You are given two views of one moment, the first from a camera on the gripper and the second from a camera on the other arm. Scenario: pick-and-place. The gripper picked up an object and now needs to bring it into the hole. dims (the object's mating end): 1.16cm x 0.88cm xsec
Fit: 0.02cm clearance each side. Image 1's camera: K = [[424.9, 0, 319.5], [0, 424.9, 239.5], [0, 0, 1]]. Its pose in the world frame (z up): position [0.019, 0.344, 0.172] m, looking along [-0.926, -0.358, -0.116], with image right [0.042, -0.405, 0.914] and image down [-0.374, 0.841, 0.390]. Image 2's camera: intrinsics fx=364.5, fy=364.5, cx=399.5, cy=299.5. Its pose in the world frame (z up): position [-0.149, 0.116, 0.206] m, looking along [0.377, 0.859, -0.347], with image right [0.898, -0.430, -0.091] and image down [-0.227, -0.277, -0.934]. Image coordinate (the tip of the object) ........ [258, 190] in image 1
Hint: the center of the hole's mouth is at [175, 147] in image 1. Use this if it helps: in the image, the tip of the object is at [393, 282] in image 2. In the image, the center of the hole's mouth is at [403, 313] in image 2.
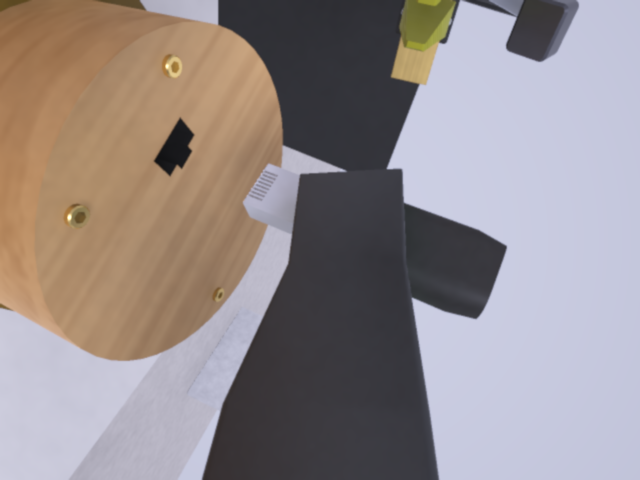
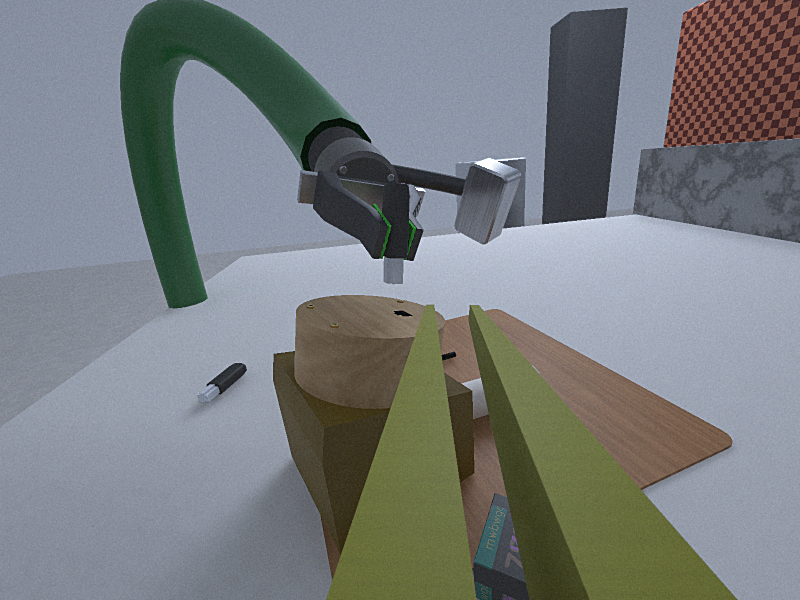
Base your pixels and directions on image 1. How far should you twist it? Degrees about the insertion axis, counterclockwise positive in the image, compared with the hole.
+8
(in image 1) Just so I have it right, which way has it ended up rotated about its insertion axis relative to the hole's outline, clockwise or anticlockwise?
Clockwise
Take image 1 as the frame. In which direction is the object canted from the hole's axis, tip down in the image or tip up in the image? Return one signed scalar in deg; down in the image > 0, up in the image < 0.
-3
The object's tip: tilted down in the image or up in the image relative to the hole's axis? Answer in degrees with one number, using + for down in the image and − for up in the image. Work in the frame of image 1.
-3
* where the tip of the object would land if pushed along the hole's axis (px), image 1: [192, 167]
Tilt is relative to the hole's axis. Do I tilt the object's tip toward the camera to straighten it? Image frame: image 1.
No.
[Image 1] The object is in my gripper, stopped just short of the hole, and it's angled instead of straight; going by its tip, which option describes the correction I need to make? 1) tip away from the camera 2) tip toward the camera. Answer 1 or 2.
1
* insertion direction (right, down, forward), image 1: [-0.89, -0.32, 0.32]
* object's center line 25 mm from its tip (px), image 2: [394, 239]
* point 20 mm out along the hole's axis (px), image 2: [406, 281]
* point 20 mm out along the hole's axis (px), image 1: [247, 170]
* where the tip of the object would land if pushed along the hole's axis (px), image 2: [390, 314]
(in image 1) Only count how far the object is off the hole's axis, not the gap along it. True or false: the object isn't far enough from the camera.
False
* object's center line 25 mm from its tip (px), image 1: [355, 228]
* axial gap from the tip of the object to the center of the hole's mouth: 20 mm
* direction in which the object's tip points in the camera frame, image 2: [-0.03, 0.97, 0.24]
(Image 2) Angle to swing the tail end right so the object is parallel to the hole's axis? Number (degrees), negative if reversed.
4
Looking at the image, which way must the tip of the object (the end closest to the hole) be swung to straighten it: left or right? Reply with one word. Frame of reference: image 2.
left
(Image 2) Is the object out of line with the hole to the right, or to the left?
left
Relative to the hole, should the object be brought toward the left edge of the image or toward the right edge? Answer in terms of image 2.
It should be brought toward the right edge.
